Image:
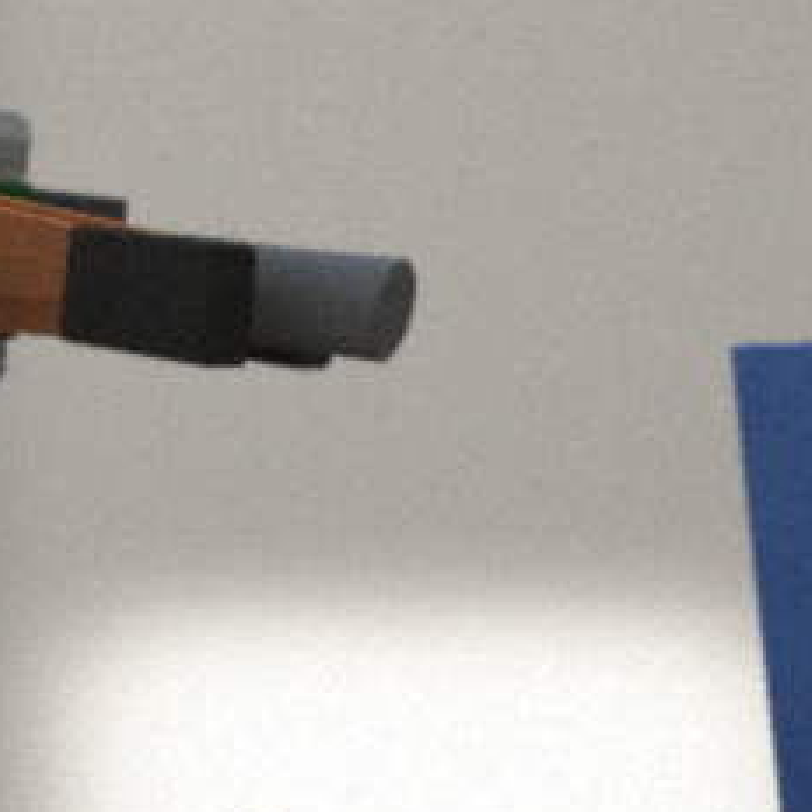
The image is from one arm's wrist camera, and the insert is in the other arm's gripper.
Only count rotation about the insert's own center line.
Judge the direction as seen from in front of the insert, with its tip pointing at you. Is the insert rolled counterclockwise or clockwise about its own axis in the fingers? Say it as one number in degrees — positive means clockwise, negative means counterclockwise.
25
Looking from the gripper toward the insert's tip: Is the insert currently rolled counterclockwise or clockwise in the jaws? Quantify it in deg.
Counterclockwise, 25°
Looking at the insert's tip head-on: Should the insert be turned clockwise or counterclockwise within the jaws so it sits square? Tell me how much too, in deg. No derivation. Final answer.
Counterclockwise, 25°
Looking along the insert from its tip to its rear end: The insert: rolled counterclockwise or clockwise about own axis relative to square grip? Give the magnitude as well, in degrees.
Clockwise, 25°
